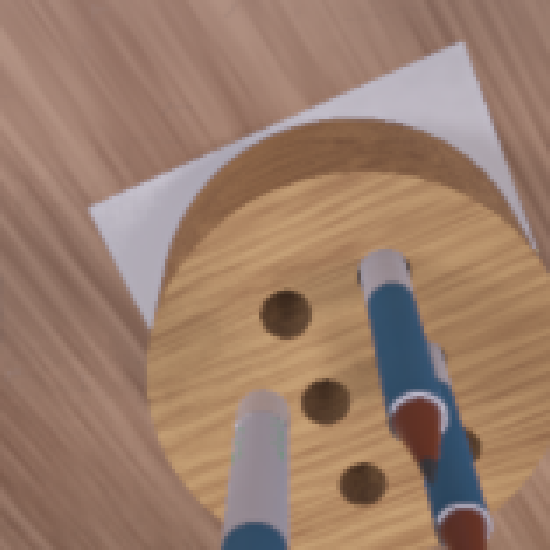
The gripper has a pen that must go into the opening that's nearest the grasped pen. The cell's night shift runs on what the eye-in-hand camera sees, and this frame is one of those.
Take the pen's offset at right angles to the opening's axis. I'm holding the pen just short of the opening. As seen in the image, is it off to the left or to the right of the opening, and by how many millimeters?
To the left, 5 mm

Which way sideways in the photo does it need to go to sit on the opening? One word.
right

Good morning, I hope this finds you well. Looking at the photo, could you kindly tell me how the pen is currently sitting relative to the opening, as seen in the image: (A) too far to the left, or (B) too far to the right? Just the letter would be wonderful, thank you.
A

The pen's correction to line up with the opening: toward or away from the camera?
Toward

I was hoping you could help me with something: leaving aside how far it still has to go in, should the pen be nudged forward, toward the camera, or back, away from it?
forward

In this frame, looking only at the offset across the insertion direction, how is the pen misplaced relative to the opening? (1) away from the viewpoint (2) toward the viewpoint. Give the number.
1

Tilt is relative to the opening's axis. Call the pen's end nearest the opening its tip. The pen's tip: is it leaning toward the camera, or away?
away
